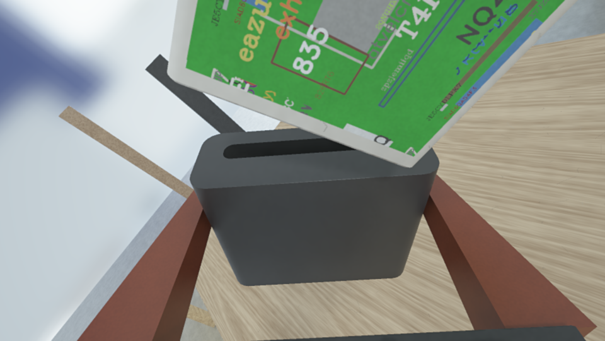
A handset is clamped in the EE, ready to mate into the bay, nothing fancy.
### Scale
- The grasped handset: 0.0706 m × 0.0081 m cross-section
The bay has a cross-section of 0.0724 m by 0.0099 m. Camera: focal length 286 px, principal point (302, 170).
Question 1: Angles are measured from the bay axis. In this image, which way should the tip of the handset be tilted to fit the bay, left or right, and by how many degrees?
Right, 29 degrees

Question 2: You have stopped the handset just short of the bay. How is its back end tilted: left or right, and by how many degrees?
Right, 29°

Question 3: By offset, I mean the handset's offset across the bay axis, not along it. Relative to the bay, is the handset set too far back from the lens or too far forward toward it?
Too far forward toward the lens, 31.7 mm.

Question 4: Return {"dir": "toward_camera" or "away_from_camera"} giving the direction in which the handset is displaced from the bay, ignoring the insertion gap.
{"dir": "toward_camera"}

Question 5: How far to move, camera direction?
31.7 mm away from the camera.

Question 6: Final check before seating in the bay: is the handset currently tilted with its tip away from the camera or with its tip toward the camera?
It is tilted with its tip 2° away from the camera.
